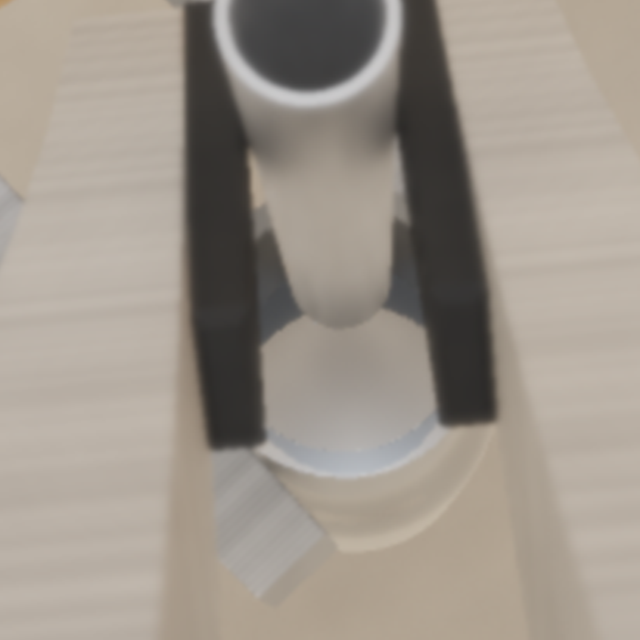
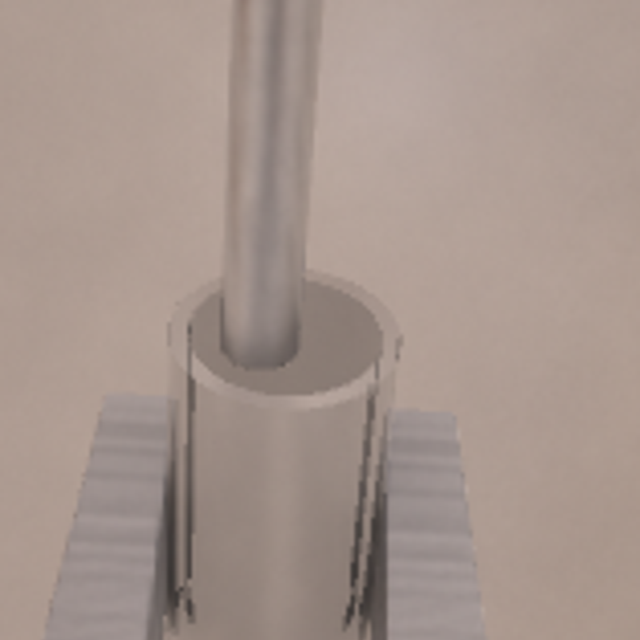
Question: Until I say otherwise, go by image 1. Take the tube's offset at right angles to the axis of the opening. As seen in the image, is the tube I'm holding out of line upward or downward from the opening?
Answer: upward
